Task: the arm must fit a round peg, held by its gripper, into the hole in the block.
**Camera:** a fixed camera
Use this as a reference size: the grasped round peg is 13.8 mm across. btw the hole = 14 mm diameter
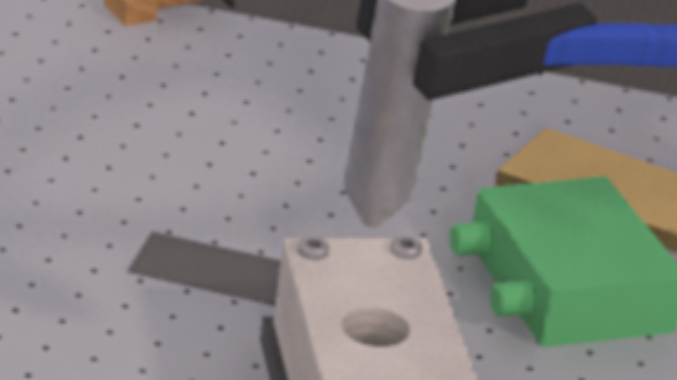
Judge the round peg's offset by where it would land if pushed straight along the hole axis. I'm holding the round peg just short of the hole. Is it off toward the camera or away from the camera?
It's off away from the camera.
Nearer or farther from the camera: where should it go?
nearer
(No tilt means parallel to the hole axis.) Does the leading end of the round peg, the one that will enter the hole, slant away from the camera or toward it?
away
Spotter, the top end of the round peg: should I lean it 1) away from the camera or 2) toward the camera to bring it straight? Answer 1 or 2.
1
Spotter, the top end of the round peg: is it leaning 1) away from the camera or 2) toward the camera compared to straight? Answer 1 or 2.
2
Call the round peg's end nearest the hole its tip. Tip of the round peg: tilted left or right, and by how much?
Left by 2.6°
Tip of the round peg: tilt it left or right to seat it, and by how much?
Right by 2.6°
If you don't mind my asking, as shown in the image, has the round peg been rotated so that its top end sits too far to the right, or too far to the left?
Its top end sits 2.6° too far to the right.
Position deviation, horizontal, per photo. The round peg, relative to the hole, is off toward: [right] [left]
Left
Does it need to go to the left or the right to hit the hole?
right
